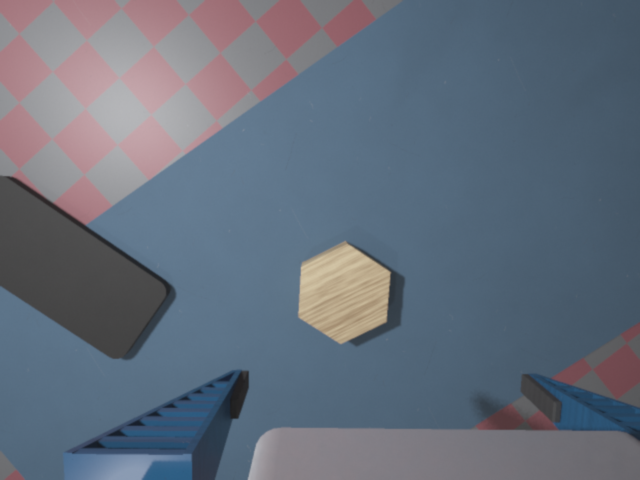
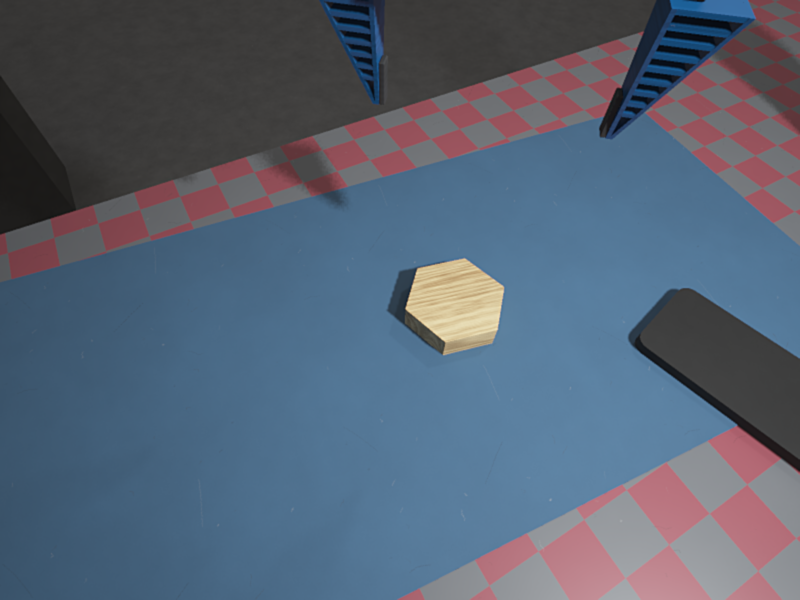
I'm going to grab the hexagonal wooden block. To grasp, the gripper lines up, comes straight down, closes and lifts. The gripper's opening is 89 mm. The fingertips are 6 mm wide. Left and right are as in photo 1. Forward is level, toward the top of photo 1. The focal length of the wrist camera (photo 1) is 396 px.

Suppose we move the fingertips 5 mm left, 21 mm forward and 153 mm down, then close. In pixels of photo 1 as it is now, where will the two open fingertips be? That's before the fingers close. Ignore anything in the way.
(277, 249) and (403, 251)

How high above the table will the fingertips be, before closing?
12 mm

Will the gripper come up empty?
Yes

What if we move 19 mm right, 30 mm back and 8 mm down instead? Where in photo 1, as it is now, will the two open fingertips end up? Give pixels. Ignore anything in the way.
(306, 450) and (556, 453)

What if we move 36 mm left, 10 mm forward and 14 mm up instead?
(115, 368) and (424, 372)

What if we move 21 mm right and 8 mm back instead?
(312, 402) and (580, 405)
